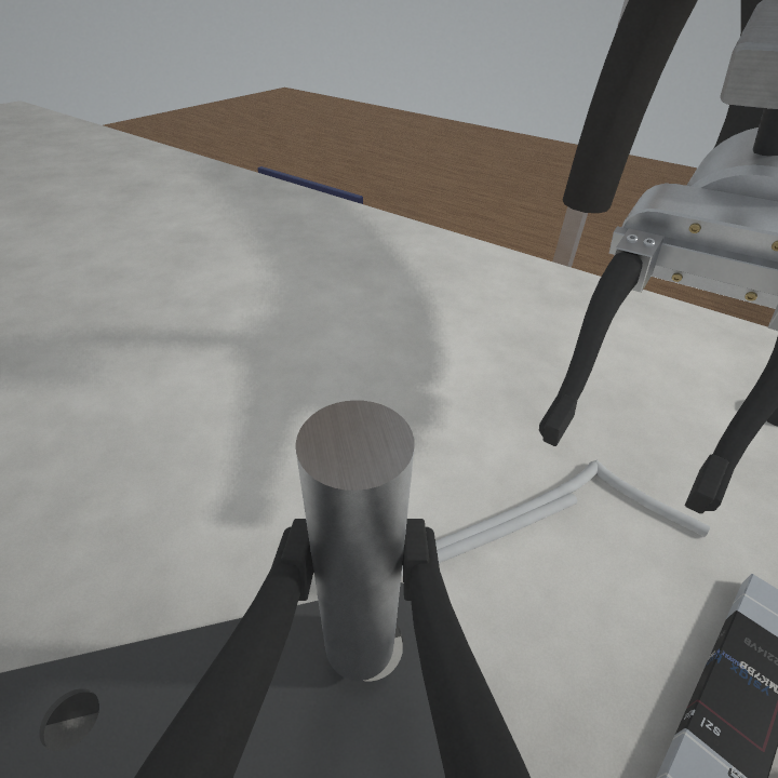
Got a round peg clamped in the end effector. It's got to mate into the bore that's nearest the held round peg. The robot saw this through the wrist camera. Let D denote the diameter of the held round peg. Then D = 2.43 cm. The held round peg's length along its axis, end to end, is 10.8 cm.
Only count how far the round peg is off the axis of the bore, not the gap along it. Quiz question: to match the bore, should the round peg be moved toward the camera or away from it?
Away from it

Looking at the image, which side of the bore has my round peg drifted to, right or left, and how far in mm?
Left, 3.5 mm

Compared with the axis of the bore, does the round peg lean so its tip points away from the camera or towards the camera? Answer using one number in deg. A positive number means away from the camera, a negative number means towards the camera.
1

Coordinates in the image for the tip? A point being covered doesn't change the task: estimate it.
(359, 642)

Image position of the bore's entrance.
(369, 643)

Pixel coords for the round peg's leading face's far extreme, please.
(359, 608)

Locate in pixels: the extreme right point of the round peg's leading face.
(393, 641)

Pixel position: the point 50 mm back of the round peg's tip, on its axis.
(358, 575)

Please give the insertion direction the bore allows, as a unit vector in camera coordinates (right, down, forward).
[-0.03, 0.75, 0.66]

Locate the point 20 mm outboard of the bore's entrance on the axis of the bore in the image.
(369, 620)

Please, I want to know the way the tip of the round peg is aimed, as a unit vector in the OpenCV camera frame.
[-0.03, 0.74, 0.68]

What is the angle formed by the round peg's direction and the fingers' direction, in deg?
65 deg

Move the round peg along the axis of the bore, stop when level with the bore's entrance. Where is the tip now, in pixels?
(360, 651)

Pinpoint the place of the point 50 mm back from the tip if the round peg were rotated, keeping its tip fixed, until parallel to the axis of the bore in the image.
(358, 572)

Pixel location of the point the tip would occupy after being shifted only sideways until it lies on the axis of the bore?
(369, 634)

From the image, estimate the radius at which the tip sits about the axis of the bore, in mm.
4.5 mm
